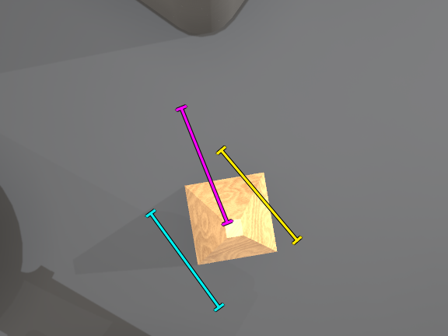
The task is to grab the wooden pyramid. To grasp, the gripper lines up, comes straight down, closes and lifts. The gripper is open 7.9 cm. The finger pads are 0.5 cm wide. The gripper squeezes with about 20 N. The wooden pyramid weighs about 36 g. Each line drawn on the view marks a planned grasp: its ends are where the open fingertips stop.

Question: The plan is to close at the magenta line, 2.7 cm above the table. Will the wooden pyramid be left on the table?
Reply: Yes.
